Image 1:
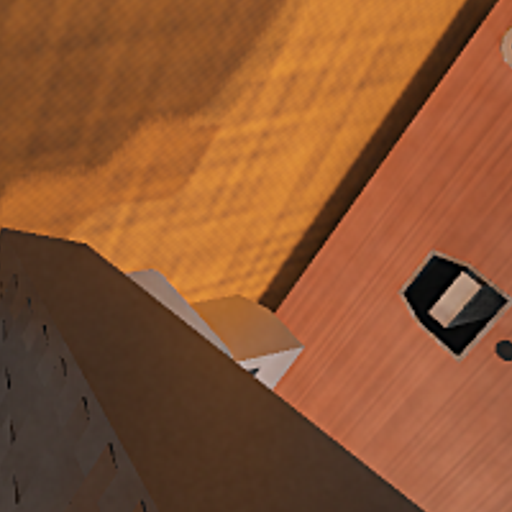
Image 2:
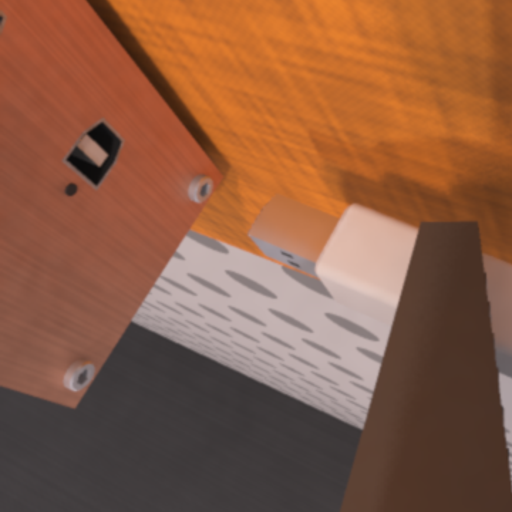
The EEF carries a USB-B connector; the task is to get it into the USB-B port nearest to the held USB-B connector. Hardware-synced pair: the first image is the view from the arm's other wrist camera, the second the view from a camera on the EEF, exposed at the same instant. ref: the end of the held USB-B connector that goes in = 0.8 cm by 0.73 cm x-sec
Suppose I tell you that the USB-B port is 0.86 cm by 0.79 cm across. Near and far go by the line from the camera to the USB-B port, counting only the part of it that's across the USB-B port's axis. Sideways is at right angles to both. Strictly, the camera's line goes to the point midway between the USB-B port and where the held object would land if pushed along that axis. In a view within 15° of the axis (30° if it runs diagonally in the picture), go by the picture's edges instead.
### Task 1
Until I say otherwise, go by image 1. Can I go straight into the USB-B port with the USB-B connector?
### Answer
Yes. It's lined up and straight, so push it straight in.
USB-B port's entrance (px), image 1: [449, 300]
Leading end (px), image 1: [254, 344]
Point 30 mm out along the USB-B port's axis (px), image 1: [259, 344]
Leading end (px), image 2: [268, 222]
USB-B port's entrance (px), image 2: [97, 152]
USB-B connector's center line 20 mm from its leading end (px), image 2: [394, 274]
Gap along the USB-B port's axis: 31 mm
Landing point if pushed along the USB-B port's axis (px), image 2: [97, 151]
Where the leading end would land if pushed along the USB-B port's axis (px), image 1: [449, 300]
